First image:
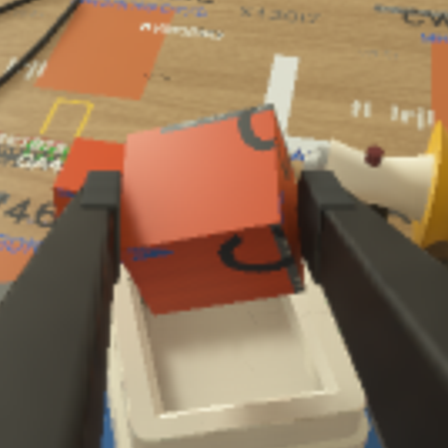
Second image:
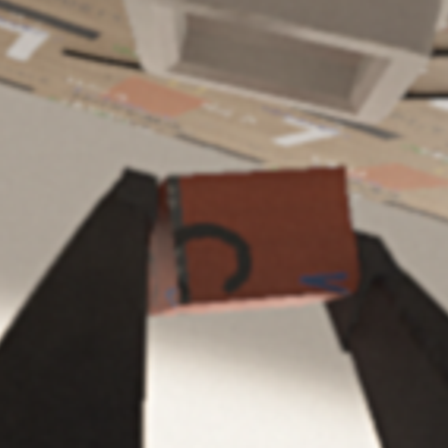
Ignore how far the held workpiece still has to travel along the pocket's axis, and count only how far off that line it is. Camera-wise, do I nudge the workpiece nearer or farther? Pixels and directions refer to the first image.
nearer
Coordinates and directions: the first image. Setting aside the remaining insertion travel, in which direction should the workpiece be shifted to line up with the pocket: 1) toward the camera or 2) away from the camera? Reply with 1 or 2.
1
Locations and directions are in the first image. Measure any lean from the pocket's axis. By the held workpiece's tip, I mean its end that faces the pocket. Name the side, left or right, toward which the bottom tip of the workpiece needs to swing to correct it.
left
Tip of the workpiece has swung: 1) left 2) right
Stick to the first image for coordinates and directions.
2
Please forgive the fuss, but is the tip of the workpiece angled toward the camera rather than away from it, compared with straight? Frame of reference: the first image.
No
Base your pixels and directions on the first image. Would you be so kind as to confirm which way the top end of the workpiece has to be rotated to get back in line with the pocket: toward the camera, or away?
Away
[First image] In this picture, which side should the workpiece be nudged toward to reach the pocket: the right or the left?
It should be nudged toward the right.
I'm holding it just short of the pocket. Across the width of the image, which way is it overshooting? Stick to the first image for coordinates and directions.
To the left.
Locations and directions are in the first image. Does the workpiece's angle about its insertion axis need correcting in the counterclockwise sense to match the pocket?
Yes.
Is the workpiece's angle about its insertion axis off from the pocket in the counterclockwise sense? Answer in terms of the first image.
No.
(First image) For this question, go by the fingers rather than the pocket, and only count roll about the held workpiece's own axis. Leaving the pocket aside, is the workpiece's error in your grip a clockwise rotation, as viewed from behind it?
Yes
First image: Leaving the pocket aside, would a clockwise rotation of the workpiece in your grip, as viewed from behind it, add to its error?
Yes
